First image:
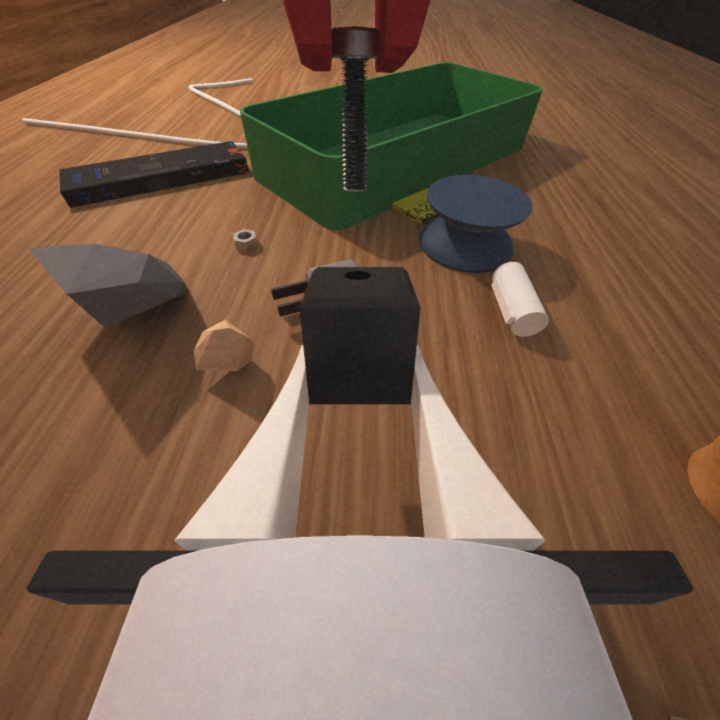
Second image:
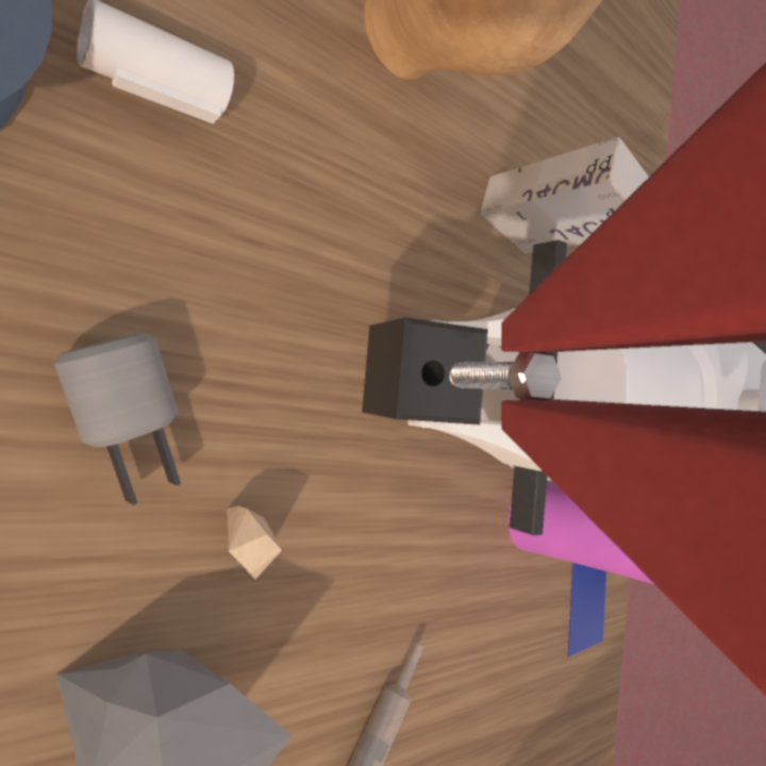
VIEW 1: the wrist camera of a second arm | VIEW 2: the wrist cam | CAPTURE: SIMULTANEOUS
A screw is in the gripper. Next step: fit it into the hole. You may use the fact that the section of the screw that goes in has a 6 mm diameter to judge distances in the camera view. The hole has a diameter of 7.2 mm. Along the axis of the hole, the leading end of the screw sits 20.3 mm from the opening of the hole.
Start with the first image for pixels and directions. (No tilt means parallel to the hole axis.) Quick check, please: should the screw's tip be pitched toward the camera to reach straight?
Yes

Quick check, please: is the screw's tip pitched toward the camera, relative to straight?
No

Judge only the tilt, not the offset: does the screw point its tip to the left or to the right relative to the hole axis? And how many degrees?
0 degrees

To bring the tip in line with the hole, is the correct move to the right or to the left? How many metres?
right, 0.0006 m

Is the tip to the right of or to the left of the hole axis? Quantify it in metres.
left, 0.0006 m

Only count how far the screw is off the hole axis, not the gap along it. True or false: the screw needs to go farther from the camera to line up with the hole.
False

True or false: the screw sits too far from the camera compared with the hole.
True
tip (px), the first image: [355, 189]
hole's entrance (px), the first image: [357, 275]
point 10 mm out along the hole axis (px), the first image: [357, 236]
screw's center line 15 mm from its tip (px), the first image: [354, 113]
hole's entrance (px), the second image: [433, 373]
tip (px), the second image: [459, 375]
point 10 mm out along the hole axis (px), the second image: [450, 373]
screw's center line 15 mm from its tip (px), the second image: [499, 375]
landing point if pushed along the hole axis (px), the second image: [422, 374]
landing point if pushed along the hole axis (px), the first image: [355, 271]

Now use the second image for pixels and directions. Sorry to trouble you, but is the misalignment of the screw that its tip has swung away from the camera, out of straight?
No

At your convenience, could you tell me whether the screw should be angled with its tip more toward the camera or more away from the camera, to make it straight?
Away
